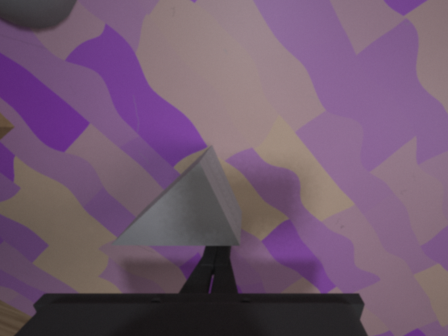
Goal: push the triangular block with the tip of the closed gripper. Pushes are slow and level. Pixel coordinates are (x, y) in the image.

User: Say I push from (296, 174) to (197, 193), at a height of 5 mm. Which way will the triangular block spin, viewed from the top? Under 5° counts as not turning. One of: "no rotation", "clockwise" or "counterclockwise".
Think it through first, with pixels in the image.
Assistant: In the image, it goes mostly left.
The center of mass is at (191, 204). Projected to the push's height, it's at (196, 194).
The push's line passes through the center of mass.
Pushing left, through the center of mass, slides it with almost no turn.
Answer: no rotation
